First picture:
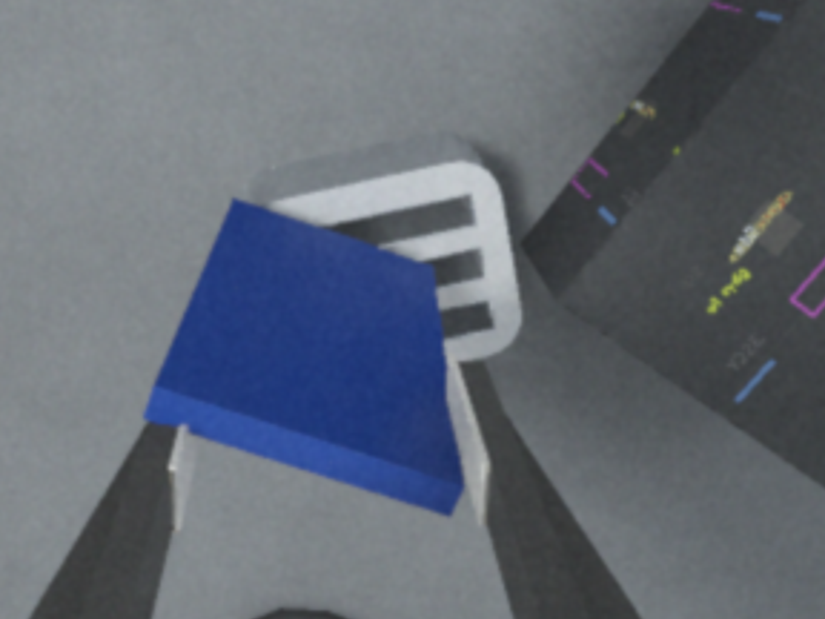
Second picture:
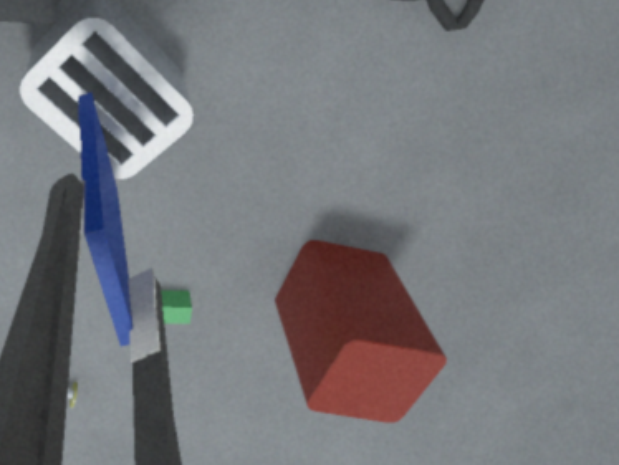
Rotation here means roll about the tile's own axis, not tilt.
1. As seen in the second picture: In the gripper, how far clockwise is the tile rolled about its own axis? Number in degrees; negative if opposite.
20

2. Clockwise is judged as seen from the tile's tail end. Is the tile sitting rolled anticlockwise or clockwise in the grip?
Clockwise

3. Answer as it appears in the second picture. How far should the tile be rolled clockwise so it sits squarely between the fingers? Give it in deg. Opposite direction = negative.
-20
